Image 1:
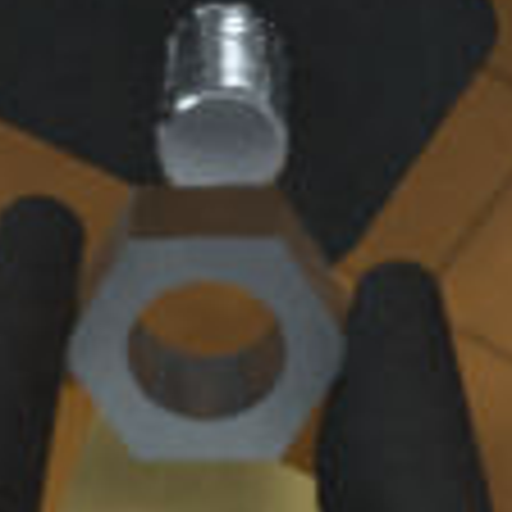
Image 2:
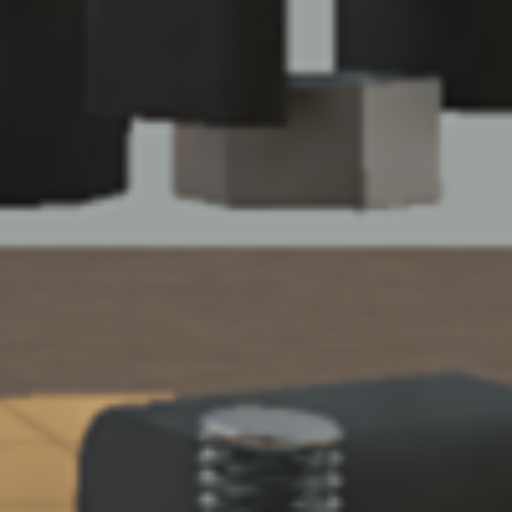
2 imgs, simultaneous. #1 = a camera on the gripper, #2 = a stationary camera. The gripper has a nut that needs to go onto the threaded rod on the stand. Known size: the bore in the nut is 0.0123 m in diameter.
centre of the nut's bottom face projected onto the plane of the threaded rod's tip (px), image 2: [295, 429]

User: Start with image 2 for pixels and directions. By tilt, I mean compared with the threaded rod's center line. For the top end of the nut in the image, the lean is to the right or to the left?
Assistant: left
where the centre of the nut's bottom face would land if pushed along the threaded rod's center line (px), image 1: [214, 177]
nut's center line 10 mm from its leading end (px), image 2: [304, 80]

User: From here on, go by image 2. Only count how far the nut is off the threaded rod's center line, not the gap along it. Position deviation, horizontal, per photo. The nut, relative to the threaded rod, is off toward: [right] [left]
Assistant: Right

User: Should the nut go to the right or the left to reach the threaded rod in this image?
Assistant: The left
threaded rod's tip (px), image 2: [271, 422]

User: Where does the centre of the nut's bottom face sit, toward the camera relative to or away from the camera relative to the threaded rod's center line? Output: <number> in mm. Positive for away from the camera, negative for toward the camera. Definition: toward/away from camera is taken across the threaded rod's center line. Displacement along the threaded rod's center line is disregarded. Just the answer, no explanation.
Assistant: -2

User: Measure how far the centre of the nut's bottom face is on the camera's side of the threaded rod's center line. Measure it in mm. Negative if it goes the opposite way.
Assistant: 2
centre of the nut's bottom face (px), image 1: [207, 290]
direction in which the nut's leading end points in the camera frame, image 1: [-0.01, -0.37, 0.93]
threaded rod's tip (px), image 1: [221, 149]
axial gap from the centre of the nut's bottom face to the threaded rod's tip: 19 mm
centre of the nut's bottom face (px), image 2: [305, 200]
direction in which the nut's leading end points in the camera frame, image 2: [0.00, 1.00, -0.04]

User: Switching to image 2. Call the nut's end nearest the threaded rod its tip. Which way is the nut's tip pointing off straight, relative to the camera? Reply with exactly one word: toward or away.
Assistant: toward

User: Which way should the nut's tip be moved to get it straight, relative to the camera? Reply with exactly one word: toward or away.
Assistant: away
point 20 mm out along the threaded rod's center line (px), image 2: [281, 187]
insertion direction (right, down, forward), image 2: [-0.04, 1.00, 0.04]
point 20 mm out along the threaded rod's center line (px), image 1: [214, 264]
